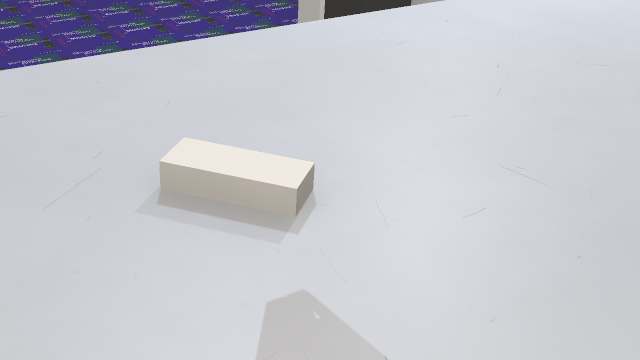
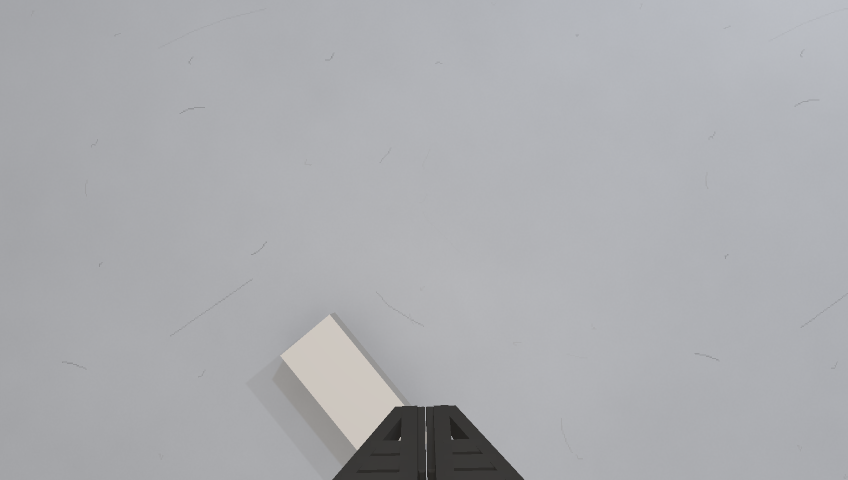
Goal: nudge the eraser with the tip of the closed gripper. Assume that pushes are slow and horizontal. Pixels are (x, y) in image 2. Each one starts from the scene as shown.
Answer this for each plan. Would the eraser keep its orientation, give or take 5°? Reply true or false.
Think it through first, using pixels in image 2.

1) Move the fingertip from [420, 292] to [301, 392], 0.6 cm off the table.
Center of mass: [357, 393]
Looking along the push, its line passes 1.4 cm right of the center of mass.
Pushing on the right turns it counterclockwise.
Answer: false

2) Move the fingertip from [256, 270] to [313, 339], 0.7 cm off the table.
Center of mass: [357, 393]
The line of the push goes through the center of mass.
That leaves almost no lever to turn it.
Answer: true

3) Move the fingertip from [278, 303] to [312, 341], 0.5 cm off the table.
Center of mass: [357, 393]
The line of the push goes through the center of mass.
That leaves almost no lever to turn it.
Answer: true
